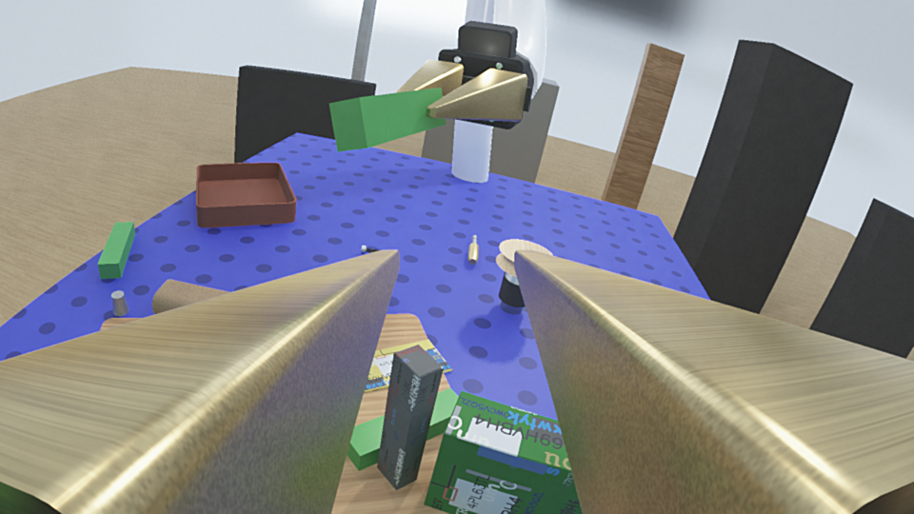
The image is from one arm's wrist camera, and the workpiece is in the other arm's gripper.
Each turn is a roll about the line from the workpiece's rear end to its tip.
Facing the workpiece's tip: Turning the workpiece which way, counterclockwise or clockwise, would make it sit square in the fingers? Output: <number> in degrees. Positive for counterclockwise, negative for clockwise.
-16.5
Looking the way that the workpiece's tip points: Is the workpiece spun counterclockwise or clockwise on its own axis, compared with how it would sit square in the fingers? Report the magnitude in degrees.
clockwise, 16.5°
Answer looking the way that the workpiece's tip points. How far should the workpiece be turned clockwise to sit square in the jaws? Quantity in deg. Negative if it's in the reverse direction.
-16.5
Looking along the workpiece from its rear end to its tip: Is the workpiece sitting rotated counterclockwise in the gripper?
no
